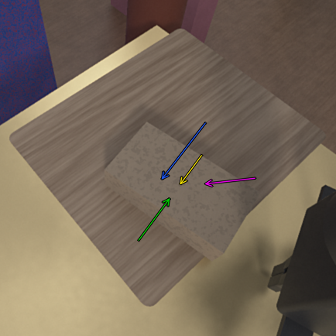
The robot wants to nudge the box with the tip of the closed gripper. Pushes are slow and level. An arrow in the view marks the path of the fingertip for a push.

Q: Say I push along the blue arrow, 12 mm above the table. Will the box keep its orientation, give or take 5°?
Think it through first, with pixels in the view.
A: The push goes from (205, 123) to (162, 178).
In the view, it goes mostly down.
The center of mass is at (177, 188).
The push's line passes left of the center of mass.
Pushing down, left of the center of mass, turns it counterclockwise.
Answer: No.
